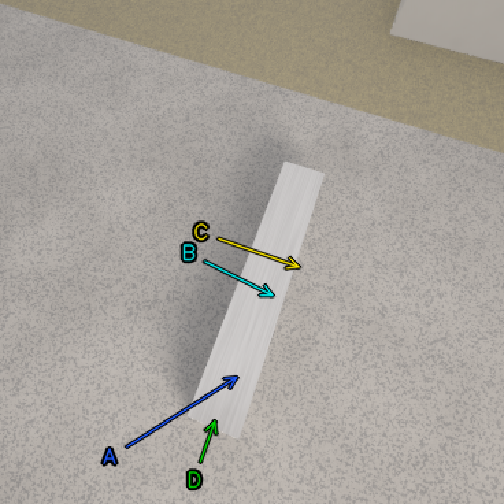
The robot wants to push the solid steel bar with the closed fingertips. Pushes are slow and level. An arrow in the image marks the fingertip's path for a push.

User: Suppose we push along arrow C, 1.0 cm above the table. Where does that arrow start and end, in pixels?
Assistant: From (218, 238) to (298, 266)

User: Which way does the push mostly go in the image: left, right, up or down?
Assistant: right

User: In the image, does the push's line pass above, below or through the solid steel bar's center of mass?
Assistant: Above it

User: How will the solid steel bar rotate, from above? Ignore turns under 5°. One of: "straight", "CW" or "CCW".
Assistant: CW
